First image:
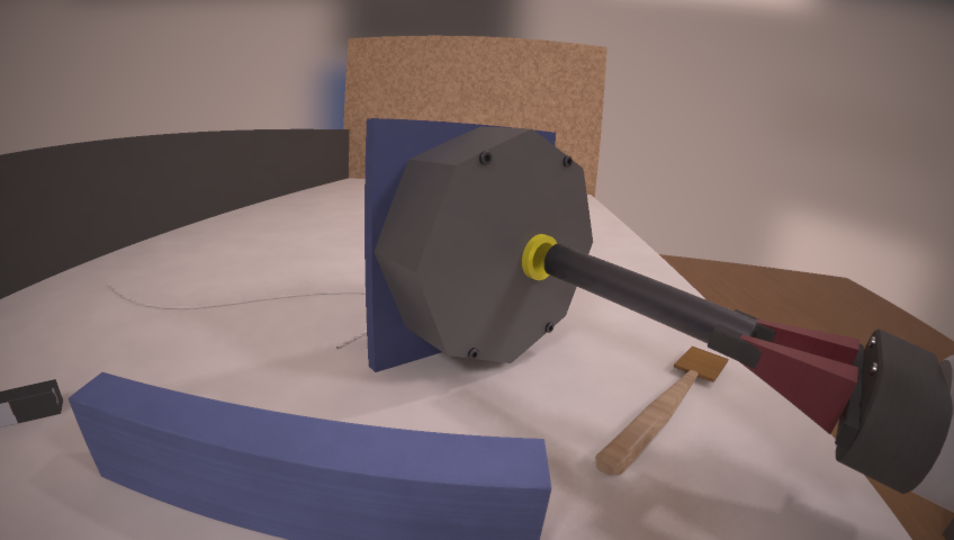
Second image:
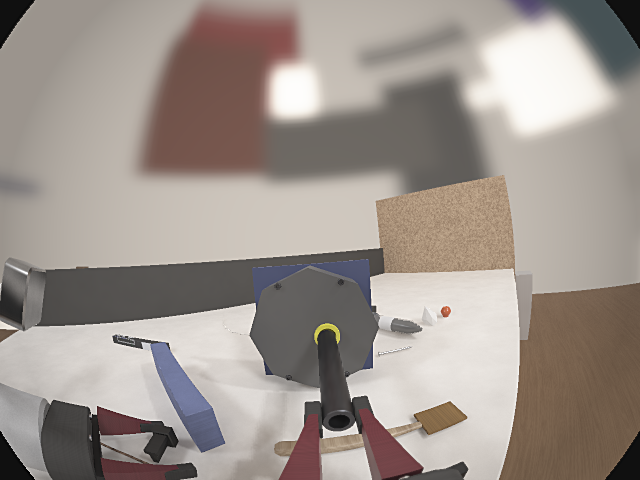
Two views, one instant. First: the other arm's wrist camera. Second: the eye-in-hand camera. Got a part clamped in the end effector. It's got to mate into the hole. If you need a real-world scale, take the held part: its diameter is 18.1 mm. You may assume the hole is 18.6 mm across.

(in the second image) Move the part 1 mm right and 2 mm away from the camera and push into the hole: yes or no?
No. Swing the part's tail end 3° towards the camera, pivoting on its tip. Then make that move, and guide it straight in.
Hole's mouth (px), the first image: x=543, y=258
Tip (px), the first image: x=554, y=259
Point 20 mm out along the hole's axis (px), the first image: x=571, y=267
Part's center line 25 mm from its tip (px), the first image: x=590, y=273
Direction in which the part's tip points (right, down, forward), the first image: [-0.66, -0.33, 0.67]
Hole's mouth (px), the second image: x=327, y=336
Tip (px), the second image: x=326, y=338
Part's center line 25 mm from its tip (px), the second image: x=328, y=350
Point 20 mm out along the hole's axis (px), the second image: x=327, y=344
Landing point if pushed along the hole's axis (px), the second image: x=326, y=335
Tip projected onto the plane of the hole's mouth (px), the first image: x=543, y=255
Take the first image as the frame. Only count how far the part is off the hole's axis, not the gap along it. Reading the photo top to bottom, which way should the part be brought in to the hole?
Toward the bottom
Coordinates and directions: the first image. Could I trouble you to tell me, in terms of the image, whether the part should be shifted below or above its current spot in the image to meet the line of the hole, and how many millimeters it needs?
Below, 1 mm
